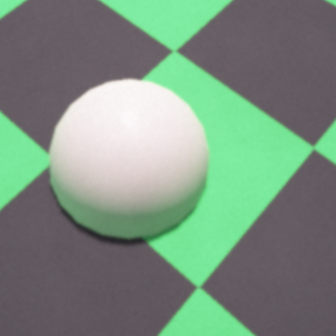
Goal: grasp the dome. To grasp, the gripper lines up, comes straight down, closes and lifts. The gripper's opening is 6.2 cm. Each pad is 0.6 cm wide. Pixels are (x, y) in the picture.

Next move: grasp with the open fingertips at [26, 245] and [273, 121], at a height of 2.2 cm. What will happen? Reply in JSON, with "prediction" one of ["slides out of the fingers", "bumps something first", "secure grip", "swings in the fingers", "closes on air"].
{"prediction": "closes on air"}
